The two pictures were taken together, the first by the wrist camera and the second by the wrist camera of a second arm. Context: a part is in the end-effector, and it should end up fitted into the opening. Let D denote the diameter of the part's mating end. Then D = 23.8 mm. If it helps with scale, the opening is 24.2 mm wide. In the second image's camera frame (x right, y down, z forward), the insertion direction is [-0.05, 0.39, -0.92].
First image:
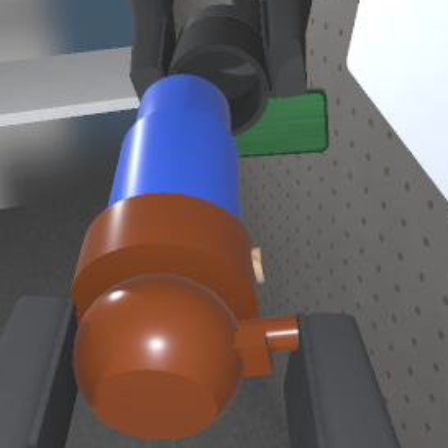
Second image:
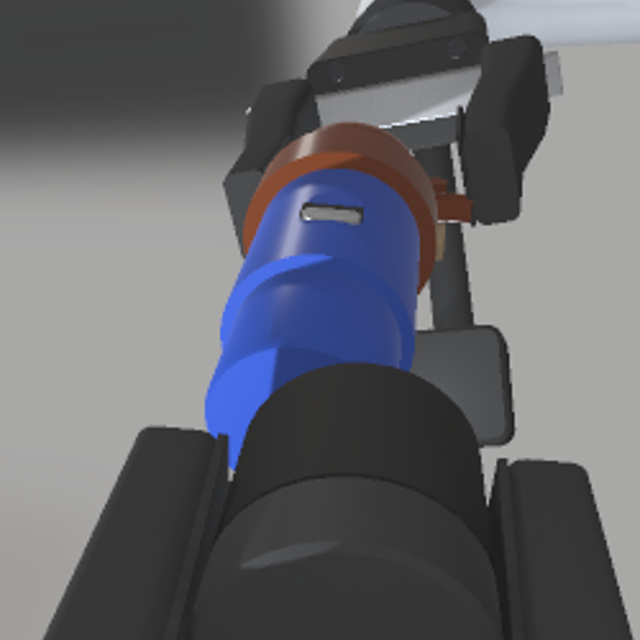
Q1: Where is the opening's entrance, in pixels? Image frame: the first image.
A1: (216, 93)

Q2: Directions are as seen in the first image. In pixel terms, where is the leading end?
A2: (184, 113)

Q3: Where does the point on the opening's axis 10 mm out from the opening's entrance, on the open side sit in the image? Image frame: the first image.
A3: (214, 111)

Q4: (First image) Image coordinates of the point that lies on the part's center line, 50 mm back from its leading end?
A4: (170, 248)

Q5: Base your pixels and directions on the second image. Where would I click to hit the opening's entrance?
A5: (360, 469)

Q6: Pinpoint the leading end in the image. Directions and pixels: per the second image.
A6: (297, 426)

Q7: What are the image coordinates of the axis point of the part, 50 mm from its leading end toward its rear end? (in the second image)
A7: (337, 251)

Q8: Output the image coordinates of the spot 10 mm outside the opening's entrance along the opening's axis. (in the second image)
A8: (364, 423)

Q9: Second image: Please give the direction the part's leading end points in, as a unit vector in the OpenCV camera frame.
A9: [-0.08, 0.46, -0.89]

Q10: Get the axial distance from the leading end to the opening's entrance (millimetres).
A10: 8 mm

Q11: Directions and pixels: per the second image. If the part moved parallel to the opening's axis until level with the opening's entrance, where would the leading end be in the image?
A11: (290, 460)

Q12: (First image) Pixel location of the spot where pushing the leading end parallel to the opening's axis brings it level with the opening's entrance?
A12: (187, 99)

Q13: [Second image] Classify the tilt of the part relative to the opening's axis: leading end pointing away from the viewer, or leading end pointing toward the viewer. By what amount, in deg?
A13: Away, 4.3°

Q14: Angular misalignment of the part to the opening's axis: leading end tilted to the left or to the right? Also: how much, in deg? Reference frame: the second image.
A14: Left, 1.1°

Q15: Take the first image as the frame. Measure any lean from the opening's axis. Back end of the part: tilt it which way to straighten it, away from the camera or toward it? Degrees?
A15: Toward the camera, 3.5°
